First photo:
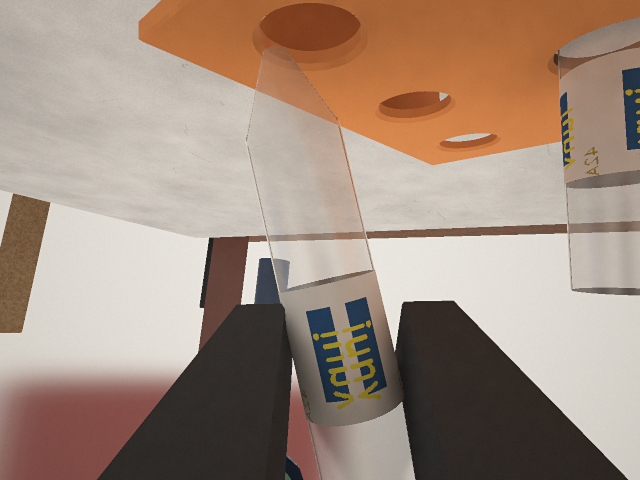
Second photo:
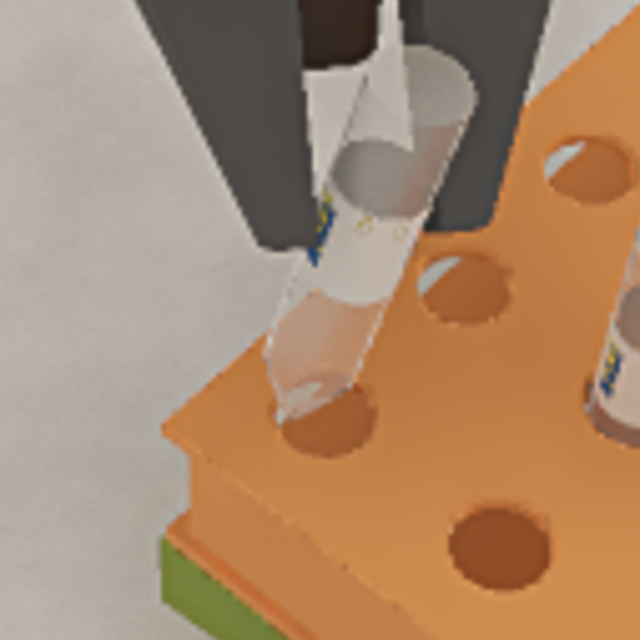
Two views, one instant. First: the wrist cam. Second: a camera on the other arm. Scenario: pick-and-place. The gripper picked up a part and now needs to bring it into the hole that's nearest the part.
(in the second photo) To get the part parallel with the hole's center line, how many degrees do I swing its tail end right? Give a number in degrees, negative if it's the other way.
-11
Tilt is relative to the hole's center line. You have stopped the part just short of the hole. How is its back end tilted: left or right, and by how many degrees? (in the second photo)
Right, 11°
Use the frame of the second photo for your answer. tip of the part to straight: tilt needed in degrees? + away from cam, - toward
+3°
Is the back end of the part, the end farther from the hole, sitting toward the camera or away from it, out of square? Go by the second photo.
Away from it
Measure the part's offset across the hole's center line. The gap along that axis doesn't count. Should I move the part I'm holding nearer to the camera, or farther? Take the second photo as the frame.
I should move it farther.
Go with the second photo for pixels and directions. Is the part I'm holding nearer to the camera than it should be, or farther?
It's nearer than it should be.
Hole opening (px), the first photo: [310, 42]
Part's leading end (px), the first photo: [274, 52]
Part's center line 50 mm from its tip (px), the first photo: [354, 399]
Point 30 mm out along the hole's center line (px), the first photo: [314, 250]
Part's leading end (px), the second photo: [291, 410]
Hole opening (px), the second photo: [326, 411]
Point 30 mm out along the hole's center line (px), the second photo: [336, 286]
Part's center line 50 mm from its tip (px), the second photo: [383, 180]
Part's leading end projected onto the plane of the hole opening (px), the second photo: [290, 415]
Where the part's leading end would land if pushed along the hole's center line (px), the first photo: [274, 43]
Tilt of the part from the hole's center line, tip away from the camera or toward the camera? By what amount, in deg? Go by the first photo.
Away, 1°
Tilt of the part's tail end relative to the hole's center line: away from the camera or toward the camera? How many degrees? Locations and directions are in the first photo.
Toward, 1°
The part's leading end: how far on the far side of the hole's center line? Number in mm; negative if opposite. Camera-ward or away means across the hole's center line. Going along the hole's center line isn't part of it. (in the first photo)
0
